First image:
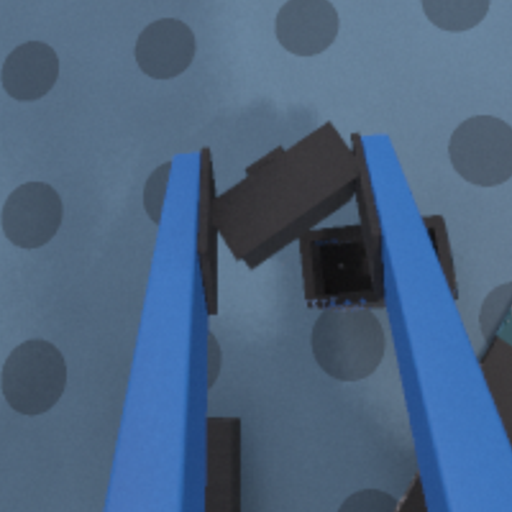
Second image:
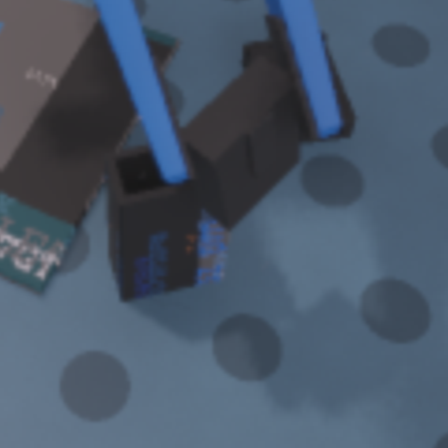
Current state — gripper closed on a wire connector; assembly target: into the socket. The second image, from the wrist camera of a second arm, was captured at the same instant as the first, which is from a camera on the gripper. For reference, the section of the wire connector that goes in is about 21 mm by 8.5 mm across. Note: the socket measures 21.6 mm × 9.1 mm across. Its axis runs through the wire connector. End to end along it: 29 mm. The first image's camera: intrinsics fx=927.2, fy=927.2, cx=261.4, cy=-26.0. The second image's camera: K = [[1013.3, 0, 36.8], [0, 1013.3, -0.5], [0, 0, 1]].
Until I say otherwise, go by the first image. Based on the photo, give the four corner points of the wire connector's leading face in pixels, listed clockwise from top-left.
[224, 228], [323, 160], [351, 200], [251, 270]
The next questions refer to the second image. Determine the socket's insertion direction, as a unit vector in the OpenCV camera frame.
[0.07, 0.66, 0.75]
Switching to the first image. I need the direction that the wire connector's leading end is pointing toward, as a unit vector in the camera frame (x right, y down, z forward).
[0.04, 0.37, 0.93]
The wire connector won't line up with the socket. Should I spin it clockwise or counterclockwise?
Spin it 29° clockwise.
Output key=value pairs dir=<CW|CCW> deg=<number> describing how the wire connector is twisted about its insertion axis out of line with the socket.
dir=CCW deg=29
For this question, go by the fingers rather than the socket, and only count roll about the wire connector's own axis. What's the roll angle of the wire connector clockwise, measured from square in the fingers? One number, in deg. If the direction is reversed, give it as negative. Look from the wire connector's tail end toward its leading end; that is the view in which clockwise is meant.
-29
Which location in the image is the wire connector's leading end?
[288, 214]
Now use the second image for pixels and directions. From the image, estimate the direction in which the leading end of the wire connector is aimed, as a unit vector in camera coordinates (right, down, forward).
[0.23, 0.62, 0.75]
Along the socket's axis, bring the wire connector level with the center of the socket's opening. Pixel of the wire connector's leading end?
[248, 189]
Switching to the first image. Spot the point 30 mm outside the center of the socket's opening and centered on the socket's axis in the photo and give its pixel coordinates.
[354, 248]
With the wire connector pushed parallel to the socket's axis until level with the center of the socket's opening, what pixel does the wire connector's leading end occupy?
[289, 215]
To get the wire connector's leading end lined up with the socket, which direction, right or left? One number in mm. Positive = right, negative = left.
14.6
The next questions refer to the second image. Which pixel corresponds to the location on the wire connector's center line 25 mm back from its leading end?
[239, 118]
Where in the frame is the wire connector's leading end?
[249, 184]
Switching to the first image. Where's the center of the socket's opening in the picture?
[374, 261]
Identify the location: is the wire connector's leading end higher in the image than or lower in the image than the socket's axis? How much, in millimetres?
Higher, 7.9 mm
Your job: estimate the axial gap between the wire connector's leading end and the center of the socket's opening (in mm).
1.9 mm
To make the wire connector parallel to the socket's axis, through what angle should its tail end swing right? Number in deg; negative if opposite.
-9
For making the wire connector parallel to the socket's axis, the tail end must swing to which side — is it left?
Yes
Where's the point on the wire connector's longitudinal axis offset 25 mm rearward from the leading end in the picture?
[284, 192]
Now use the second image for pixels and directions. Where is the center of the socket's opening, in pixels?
[169, 166]
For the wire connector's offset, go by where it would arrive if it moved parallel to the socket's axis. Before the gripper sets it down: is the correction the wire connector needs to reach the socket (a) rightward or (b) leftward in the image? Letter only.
b
